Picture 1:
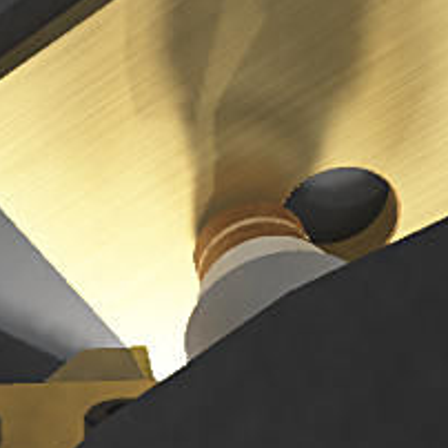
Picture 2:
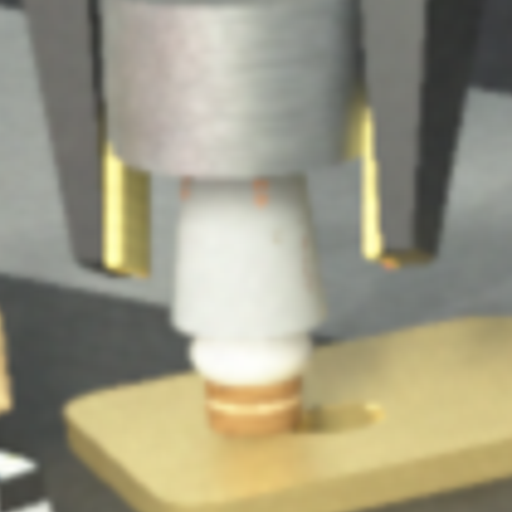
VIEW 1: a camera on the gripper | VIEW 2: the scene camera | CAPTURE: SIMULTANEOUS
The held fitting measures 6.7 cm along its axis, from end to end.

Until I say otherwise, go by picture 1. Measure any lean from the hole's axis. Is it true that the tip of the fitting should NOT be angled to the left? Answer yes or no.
yes

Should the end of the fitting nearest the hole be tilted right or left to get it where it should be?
right

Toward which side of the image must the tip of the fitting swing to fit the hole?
Right

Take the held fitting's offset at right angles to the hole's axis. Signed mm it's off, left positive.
11 mm

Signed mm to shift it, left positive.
-11 mm
